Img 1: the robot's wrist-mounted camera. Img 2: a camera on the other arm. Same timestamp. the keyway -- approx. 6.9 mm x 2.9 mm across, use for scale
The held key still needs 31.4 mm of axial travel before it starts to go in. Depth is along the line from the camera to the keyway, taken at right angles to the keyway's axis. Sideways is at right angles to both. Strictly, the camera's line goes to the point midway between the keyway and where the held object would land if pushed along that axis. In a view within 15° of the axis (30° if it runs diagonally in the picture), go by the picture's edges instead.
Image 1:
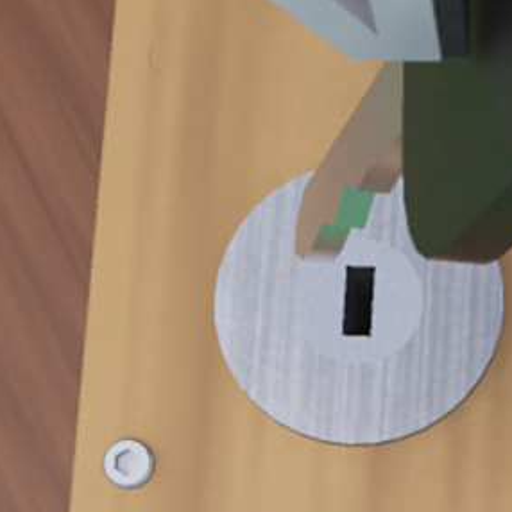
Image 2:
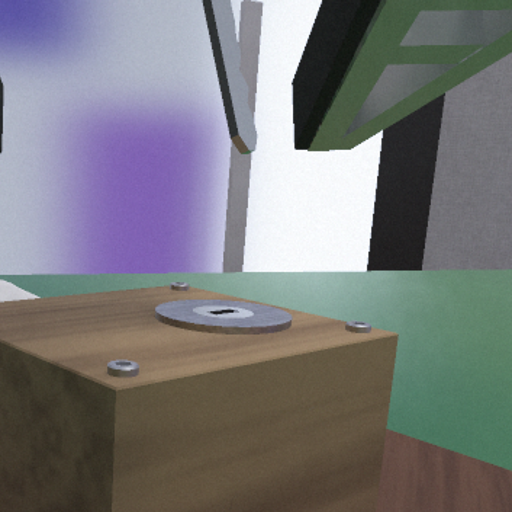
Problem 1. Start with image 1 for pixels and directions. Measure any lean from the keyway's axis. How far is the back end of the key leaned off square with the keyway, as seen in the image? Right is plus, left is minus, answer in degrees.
19°

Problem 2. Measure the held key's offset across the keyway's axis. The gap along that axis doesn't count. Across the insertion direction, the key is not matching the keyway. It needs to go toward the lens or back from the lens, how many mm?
Back from the lens, 3.6 mm.

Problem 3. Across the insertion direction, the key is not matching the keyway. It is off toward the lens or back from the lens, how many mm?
Toward the lens, 3.6 mm.
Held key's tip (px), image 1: (309, 242)
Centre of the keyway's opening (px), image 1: (358, 301)
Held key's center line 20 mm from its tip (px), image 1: (375, 150)
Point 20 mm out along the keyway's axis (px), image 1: (331, 237)
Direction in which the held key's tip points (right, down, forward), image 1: [-0.32, 0.16, 0.93]
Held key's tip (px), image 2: (248, 152)
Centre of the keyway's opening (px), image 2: (223, 312)
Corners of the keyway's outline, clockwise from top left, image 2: (205, 312), (229, 309), (240, 311), (215, 315)
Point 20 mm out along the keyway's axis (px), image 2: (230, 211)
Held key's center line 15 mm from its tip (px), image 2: (232, 77)
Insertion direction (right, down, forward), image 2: [-0.04, 0.97, 0.24]
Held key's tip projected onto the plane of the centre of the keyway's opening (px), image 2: (236, 310)
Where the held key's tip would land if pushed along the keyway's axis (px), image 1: (357, 342)

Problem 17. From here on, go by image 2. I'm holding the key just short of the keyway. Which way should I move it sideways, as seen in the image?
Left.

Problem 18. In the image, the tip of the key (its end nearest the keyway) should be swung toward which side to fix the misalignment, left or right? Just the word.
left

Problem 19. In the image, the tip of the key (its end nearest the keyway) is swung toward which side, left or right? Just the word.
right
